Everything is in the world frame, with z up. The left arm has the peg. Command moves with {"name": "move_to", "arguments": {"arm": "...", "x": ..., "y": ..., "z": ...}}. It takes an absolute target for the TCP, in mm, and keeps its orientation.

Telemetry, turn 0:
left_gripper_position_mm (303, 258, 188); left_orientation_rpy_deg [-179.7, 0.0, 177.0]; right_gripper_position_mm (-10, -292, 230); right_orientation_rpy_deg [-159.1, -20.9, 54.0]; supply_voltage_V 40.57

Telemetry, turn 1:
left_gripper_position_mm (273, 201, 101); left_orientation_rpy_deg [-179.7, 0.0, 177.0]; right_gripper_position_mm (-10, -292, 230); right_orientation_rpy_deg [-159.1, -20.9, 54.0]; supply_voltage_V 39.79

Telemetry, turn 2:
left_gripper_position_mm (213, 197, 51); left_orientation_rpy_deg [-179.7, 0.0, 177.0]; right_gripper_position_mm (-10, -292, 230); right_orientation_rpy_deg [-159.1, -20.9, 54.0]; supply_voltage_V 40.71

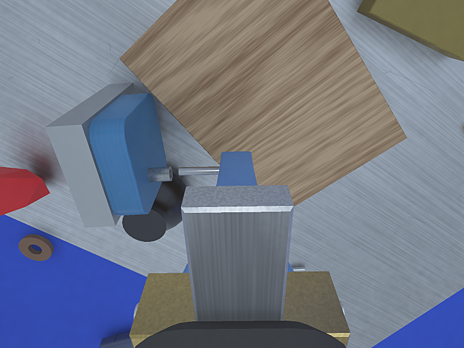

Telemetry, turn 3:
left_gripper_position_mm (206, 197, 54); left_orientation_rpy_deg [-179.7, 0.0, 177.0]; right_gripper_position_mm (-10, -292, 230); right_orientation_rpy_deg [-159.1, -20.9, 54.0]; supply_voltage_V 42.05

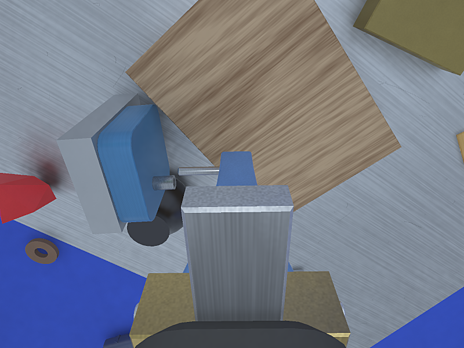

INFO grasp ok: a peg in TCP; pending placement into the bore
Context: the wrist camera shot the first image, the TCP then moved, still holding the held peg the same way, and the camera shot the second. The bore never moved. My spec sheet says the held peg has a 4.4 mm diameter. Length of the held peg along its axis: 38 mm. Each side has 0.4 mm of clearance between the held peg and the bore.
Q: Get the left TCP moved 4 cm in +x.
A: {"name": "move_to", "arguments": {"arm": "left", "x": 246, "y": 197, "z": 54}}
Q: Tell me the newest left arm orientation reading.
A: [-179.7, 0.0, 177.0]
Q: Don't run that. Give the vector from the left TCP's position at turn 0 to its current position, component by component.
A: (-97, -61, -134)
